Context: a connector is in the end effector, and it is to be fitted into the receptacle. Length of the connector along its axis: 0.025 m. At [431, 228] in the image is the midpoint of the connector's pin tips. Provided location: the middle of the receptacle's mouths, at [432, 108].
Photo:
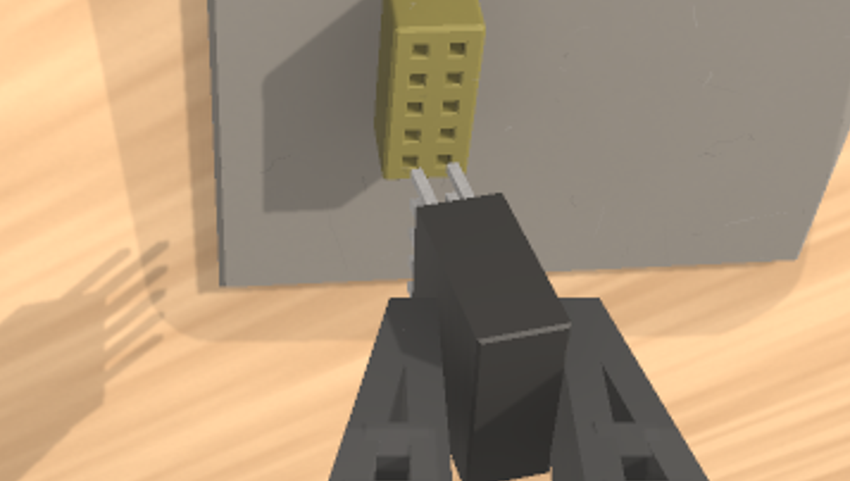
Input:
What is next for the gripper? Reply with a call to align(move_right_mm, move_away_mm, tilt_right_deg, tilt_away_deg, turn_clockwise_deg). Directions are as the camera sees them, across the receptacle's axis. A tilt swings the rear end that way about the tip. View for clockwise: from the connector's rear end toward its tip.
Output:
align(2.4, -6.8, -9, 4, 2)
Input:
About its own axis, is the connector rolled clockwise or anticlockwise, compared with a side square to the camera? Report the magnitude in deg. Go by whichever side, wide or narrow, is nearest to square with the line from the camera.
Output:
clockwise, 21 deg
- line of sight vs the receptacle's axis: 41 deg
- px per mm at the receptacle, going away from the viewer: 7.8
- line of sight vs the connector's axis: 43 deg
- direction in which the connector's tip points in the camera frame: [-0.23, -0.67, 0.71]
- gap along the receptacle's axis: 9.2 mm
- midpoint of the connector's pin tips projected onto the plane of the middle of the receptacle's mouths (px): [418, 163]
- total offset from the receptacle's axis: 7.2 mm
